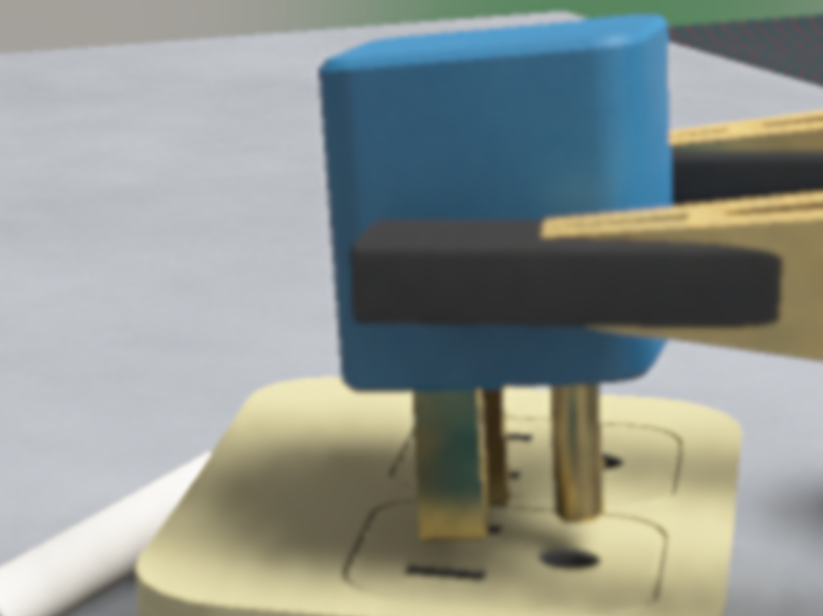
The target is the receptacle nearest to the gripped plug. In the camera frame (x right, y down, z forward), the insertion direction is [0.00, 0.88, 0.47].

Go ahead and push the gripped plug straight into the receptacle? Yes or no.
No. Swing the gripped plug's back end 7° to the right and 5° toward the viewer, pivoting on its tip. Twist it 3° anticlockwise, as seen from its back end. Move the gripped plug 0.8 mm to the left and 4.8 mm toward the viewer. Then push it straight in.
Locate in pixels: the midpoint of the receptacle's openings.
(507, 553)
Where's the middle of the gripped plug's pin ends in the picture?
(518, 520)
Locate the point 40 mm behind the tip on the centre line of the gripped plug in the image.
(497, 91)
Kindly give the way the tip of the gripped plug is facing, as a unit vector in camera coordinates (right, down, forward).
[0.10, 0.92, 0.37]
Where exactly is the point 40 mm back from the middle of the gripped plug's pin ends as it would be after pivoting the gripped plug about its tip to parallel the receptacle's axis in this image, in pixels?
(548, 95)
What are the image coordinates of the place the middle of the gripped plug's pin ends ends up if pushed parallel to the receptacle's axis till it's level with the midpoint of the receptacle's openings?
(517, 536)
